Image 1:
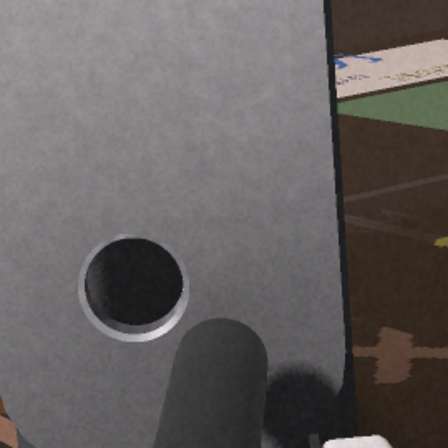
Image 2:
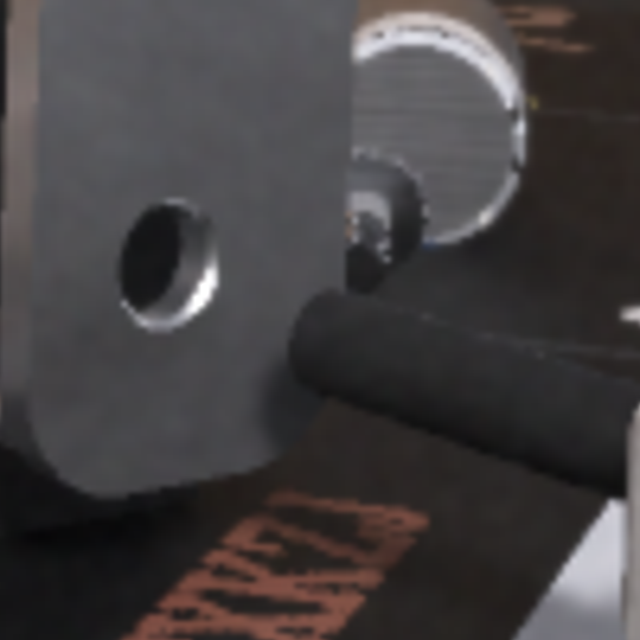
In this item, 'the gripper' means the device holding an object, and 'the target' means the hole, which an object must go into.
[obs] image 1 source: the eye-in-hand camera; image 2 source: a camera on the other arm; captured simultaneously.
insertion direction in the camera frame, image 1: [0.02, -0.38, 0.92]
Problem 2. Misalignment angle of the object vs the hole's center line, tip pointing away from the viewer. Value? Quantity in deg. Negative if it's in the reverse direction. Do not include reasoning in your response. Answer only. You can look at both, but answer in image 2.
2
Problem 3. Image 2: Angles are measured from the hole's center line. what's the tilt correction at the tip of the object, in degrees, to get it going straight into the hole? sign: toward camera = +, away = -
+2°
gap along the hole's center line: 10.9 mm
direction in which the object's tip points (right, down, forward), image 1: [0.07, -0.39, 0.92]
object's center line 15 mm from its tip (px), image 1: (212, 414)
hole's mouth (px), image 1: (133, 288)
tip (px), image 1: (221, 363)
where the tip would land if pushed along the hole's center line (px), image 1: (221, 331)
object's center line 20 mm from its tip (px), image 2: (497, 398)
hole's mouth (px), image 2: (168, 264)
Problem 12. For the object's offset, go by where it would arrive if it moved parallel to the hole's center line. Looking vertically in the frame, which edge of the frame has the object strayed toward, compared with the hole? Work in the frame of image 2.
The bottom edge
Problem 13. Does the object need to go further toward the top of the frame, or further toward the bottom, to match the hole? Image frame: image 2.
Further toward the top
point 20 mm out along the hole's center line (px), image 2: (335, 313)
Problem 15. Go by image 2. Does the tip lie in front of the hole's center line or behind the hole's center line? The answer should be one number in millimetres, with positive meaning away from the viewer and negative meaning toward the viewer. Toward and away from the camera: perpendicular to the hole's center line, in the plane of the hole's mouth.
9.5
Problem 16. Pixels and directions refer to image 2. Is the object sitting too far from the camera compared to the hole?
Yes
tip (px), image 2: (329, 341)
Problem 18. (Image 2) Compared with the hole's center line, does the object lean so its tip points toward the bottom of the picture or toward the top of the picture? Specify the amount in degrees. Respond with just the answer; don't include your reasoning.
1° up
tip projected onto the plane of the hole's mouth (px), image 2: (240, 313)
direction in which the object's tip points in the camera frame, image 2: [-0.57, -0.10, 0.82]
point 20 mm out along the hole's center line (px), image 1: (123, 344)
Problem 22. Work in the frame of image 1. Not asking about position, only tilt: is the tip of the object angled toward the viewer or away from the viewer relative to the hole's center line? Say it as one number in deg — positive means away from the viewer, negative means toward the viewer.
-1
